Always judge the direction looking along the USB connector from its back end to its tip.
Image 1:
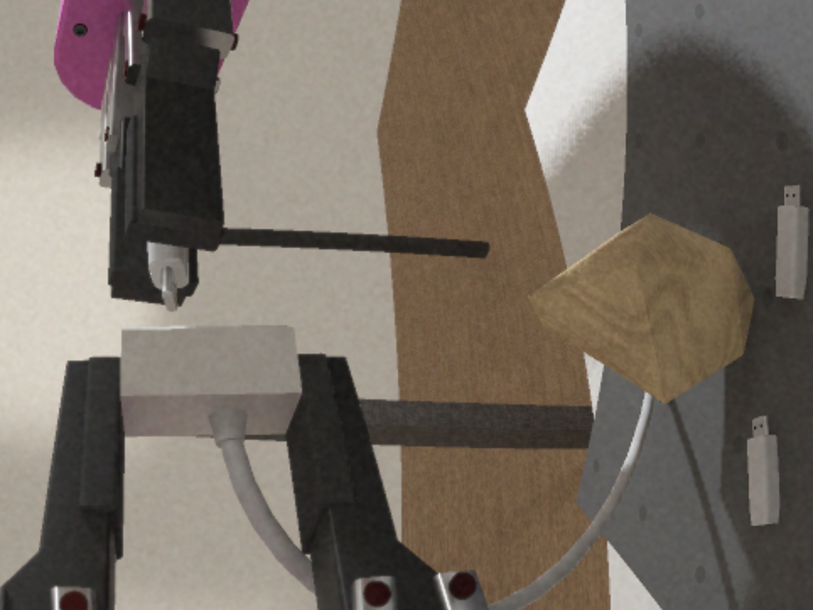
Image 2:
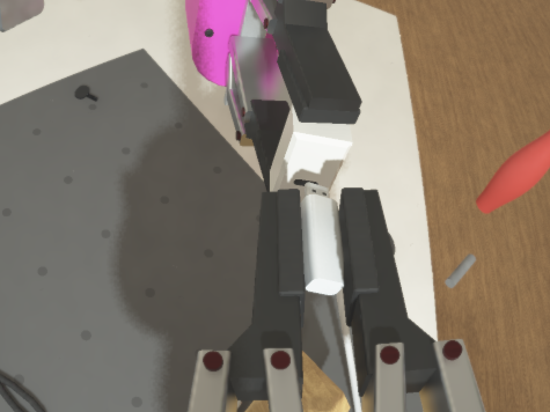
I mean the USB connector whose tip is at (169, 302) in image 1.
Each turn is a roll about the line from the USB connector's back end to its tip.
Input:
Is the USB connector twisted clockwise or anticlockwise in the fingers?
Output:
clockwise
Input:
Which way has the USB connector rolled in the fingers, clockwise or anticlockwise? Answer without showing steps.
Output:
clockwise
